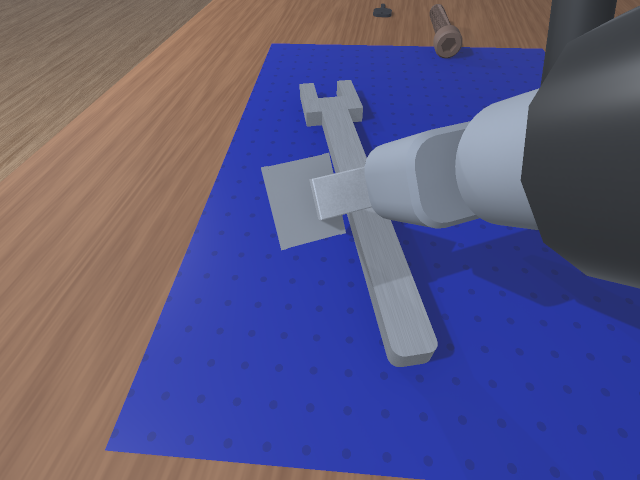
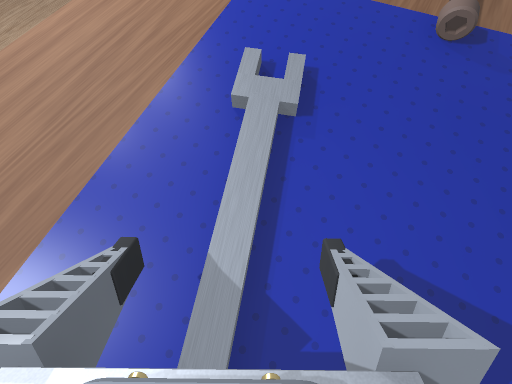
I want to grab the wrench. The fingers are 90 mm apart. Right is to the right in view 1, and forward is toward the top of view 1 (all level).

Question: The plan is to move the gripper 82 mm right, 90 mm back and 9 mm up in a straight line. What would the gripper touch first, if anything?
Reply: Nothing
